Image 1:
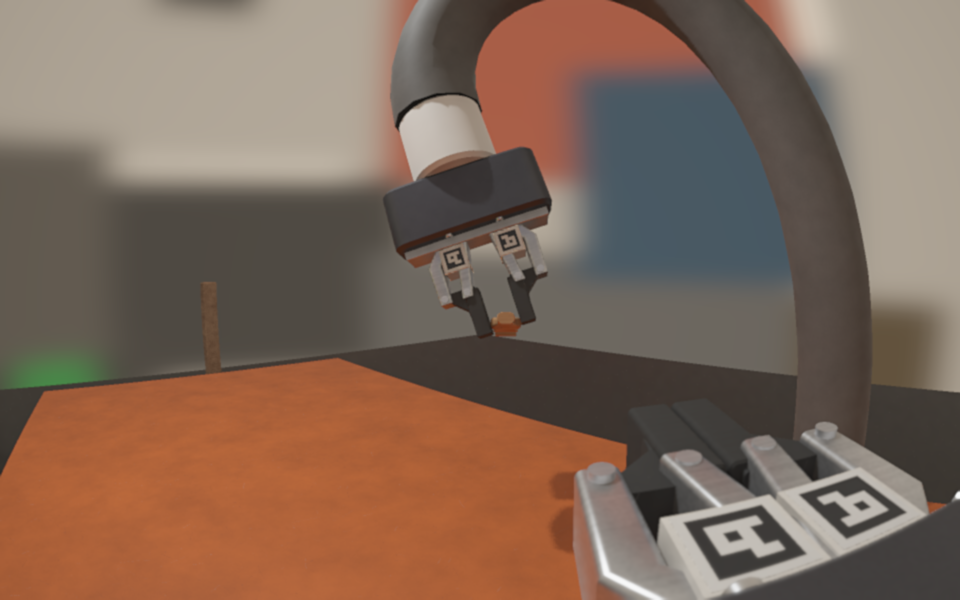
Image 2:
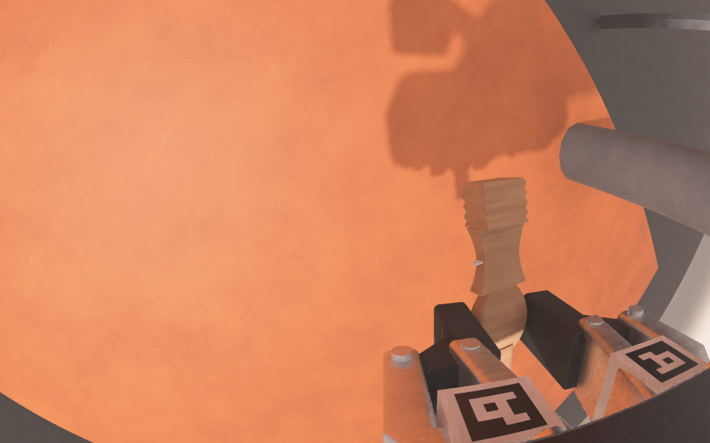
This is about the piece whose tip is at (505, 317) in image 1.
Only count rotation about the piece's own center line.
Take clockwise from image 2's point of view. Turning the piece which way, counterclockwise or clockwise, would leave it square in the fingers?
Clockwise
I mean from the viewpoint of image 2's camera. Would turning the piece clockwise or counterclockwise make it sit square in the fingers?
Clockwise
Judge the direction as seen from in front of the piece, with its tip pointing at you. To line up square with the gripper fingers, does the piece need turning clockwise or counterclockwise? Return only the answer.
Counterclockwise
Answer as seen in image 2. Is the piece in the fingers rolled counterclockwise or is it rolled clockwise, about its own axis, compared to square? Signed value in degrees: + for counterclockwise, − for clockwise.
18
